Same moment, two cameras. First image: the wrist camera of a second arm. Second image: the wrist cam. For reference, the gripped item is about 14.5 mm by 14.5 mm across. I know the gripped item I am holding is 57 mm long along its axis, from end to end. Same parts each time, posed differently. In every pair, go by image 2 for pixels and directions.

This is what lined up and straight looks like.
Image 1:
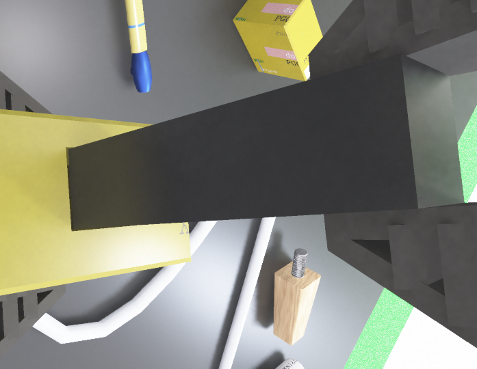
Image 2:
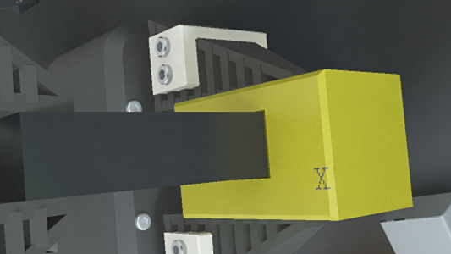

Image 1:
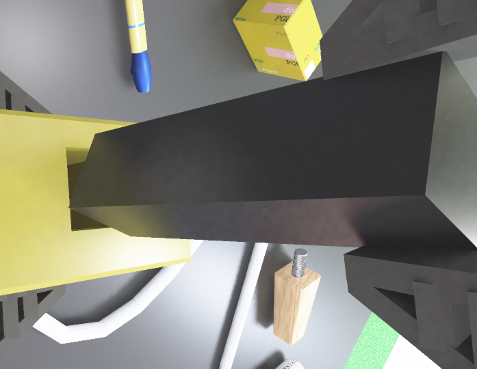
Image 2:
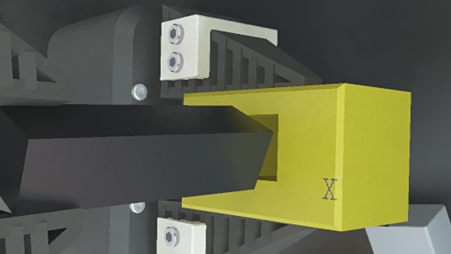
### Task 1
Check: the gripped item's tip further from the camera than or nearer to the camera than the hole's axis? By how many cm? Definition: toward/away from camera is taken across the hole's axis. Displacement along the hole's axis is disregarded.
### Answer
0.00 cm
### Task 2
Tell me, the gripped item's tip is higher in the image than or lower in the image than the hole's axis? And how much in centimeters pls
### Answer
0.00 cm
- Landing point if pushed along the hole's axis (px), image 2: (252, 146)

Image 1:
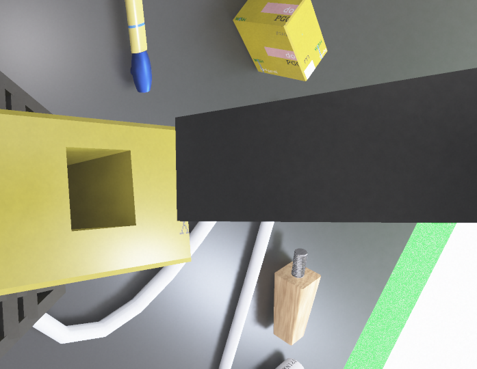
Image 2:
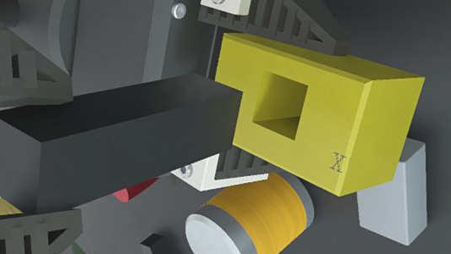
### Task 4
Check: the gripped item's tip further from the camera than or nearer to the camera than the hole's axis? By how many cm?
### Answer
0.00 cm
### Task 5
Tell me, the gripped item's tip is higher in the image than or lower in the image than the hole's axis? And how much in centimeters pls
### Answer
0.00 cm
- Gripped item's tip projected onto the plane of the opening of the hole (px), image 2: (278, 104)

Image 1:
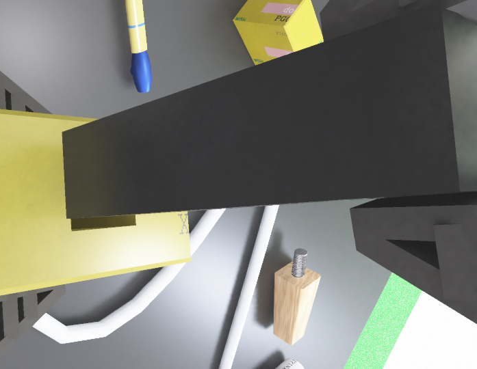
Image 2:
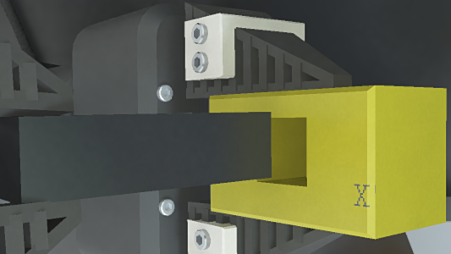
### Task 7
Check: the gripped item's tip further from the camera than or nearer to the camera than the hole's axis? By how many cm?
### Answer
0.44 cm further
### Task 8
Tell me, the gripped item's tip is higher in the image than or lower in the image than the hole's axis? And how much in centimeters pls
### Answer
0.21 cm higher
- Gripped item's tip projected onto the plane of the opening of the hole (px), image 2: (265, 142)

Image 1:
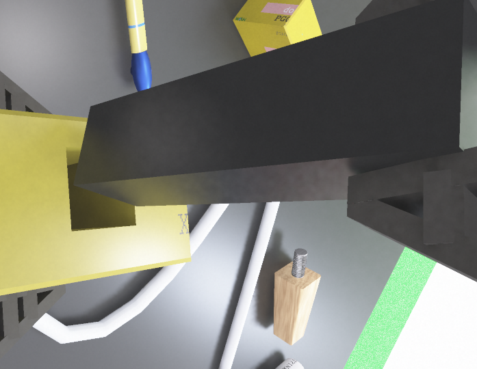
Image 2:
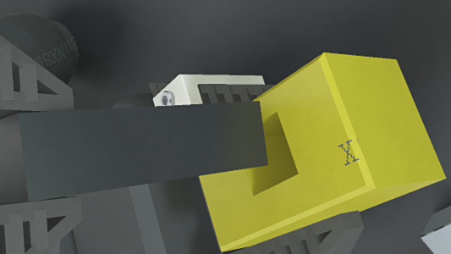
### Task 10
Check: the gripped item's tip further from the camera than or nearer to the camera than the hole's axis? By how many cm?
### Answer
0.24 cm further
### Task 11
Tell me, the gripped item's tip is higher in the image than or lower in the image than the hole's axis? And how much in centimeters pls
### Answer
0.45 cm higher
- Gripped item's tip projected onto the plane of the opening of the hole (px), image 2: (256, 136)

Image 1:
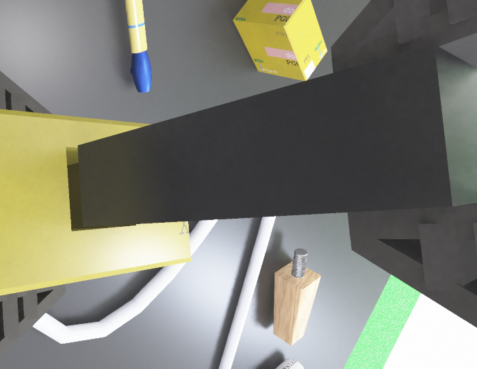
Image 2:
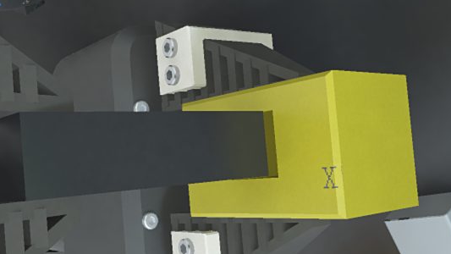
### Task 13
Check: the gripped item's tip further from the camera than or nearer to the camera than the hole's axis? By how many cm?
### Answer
0.02 cm nearer
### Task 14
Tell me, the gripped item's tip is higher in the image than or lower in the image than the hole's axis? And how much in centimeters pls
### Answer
0.02 cm higher
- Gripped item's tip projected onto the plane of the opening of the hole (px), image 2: (251, 145)
